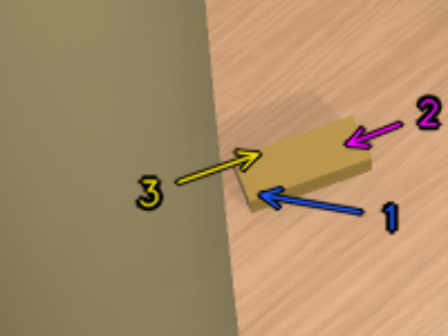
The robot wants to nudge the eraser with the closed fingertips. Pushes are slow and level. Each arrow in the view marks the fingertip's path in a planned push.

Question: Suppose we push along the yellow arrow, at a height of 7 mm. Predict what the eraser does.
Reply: It slides, and turns clockwise by about 10° (seen from above).
